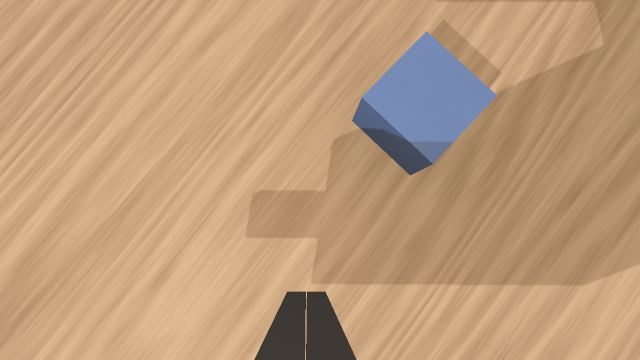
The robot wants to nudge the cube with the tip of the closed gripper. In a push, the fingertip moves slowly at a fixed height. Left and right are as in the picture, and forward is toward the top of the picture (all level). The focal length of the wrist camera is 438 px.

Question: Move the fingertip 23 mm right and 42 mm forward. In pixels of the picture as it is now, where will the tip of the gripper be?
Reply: [400, 129]

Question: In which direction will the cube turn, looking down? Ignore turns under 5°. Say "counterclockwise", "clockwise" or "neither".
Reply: neither

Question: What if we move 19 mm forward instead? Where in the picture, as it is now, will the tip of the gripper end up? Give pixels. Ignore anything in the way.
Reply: [306, 221]
